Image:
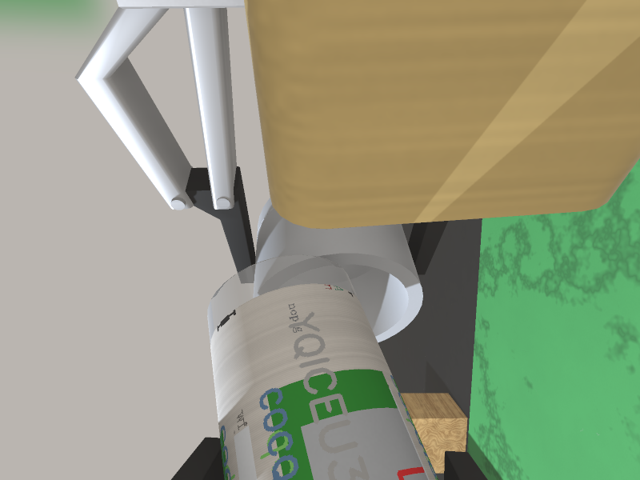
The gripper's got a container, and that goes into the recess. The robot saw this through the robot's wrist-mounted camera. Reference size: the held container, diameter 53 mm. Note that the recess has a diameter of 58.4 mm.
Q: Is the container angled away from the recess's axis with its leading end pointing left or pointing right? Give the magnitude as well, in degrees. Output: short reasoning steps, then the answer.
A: Leading end at (281, 300)
50 mm back along its center line: (319, 441)
If it were straight, that would be at (281, 448)
The difference has a component of 38.2 px right
At about 3.57 px/mm, that's 38.2 / 3.57 = 10.7 mm
Its back end leans asin(10.7 / 50) = 12° that way, so its leading end points left
So: Left, 12°
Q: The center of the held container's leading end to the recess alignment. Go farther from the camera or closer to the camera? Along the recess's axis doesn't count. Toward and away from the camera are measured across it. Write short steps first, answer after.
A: Leading end at (281, 300), recess at (338, 310)
Gap along the axis ≈ 5.4 mm
Pushed straight in, it lands at (281, 289)
Its miss has a component of 25.2 px closer to the camera
Scale that way ≈ 1.48 px/mm
Offset = 25.2 / 1.48 = 17.0 mm
So: Farther
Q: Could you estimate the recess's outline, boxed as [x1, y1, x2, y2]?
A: [267, 264, 408, 346]
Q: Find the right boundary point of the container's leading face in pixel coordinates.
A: (343, 285)
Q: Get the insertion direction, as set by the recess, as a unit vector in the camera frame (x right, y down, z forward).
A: [-0.07, -0.72, 0.69]
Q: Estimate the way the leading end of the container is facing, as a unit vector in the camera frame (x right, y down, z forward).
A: [-0.28, -0.70, 0.65]
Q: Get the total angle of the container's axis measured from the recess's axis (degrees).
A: 12°
